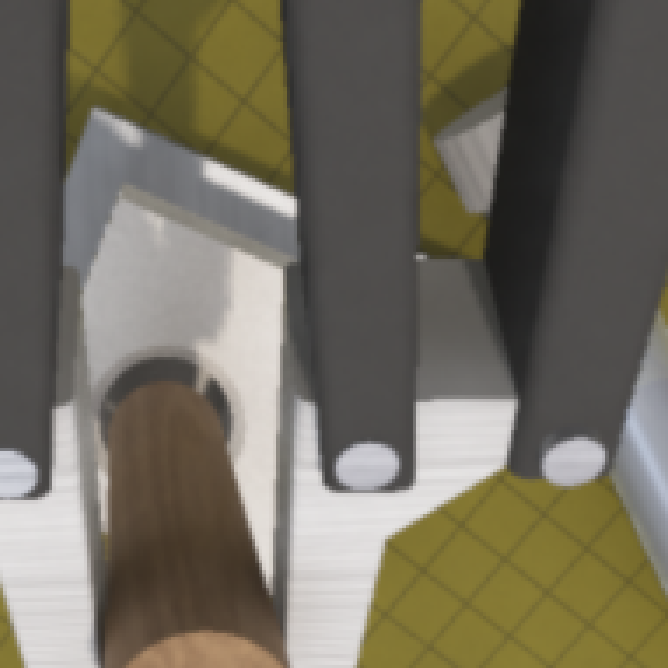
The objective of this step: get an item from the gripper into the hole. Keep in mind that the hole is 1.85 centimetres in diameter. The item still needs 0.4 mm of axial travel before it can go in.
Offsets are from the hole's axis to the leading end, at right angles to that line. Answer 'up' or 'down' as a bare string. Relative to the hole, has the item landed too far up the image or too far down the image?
down

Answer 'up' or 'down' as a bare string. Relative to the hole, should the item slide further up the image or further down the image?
up

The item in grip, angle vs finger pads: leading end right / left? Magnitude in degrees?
2° left
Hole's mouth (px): (166, 426)
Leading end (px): (165, 438)
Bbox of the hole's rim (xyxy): [98, 358, 232, 491]
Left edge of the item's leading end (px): (108, 439)
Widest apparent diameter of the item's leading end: 114 px
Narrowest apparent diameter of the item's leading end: 112 px
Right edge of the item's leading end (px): (222, 437)
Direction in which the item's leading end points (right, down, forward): [-0.08, -0.40, 0.91]
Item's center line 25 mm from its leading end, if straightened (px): (166, 486)
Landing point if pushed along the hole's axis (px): (165, 438)
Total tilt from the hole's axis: 1°
